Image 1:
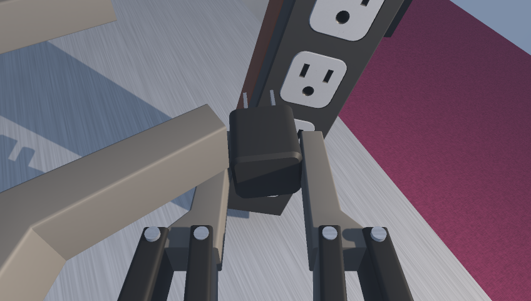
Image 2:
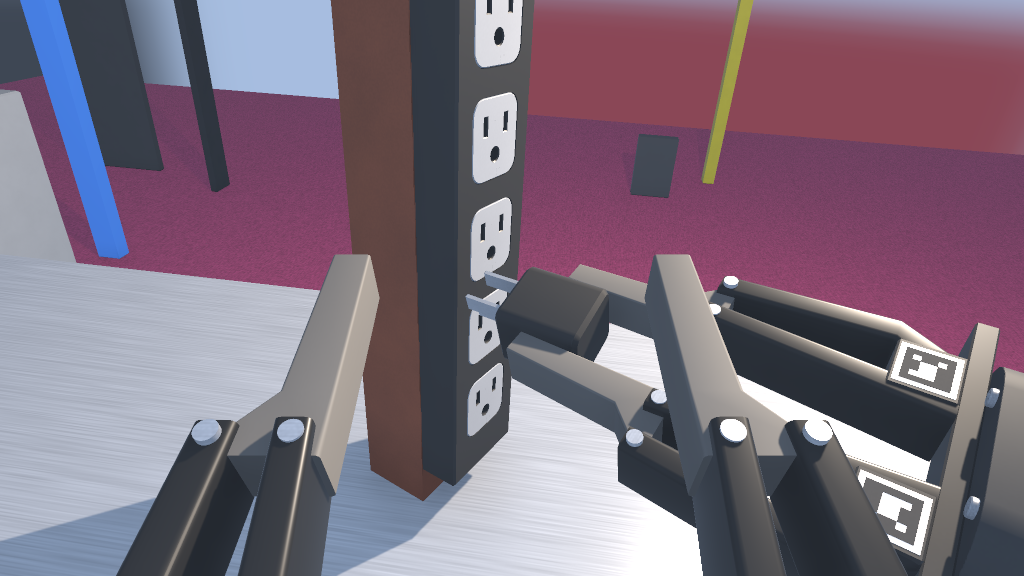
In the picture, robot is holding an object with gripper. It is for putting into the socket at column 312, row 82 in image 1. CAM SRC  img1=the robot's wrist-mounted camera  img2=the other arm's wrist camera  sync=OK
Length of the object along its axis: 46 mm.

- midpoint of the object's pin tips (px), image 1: (259, 104)
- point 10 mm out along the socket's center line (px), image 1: (315, 93)
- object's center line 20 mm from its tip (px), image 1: (262, 132)
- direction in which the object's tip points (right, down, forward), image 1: [-0.09, -0.73, 0.68]
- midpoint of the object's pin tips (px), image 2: (478, 298)
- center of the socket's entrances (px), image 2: (491, 239)
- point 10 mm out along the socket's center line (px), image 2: (512, 246)
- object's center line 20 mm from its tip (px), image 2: (526, 315)
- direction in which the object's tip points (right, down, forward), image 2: [-0.86, -0.29, 0.42]
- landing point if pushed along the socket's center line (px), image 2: (453, 288)
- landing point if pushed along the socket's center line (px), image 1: (258, 89)
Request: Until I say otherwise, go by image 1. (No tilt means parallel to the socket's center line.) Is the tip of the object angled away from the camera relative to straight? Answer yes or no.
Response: no
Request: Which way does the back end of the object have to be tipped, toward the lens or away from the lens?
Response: Toward the lens
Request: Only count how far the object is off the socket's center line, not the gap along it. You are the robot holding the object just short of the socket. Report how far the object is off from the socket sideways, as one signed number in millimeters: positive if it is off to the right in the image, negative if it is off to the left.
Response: -27.6 mm
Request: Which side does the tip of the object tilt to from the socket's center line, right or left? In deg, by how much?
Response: 2° left
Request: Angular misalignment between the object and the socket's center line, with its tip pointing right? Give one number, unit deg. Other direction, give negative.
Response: -2
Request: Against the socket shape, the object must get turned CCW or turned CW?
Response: CW
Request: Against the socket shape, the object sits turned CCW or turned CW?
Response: CCW
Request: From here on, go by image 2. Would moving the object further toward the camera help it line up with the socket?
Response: No
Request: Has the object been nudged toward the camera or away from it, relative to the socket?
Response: Toward it
